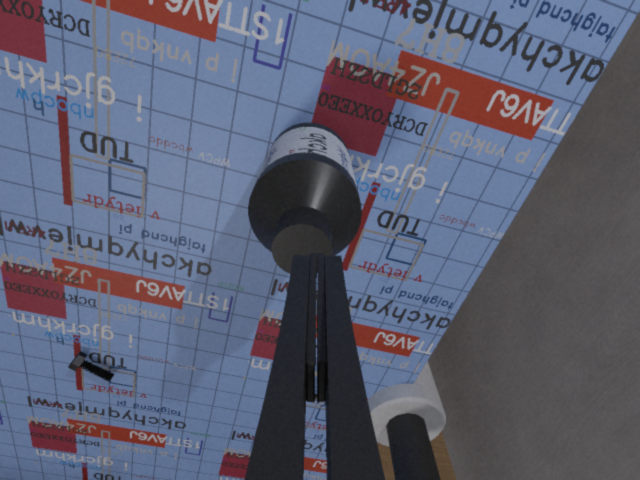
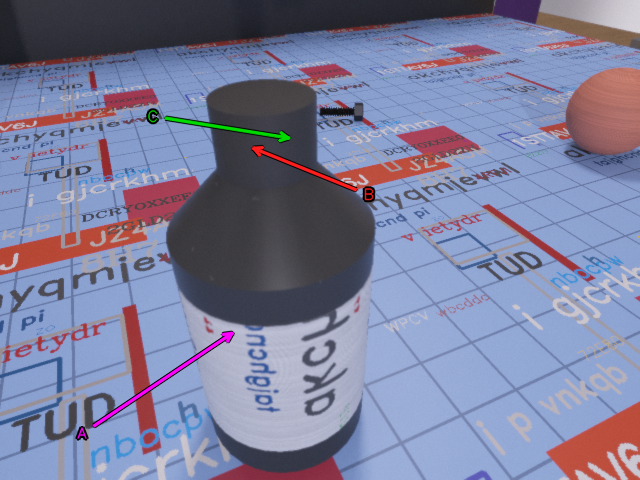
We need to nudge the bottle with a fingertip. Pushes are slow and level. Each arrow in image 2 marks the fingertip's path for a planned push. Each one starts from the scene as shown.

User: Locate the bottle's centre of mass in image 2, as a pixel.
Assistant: (279, 308)

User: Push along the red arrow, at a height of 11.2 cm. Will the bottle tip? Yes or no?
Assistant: Yes

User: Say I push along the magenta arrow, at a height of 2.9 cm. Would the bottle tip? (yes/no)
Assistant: no
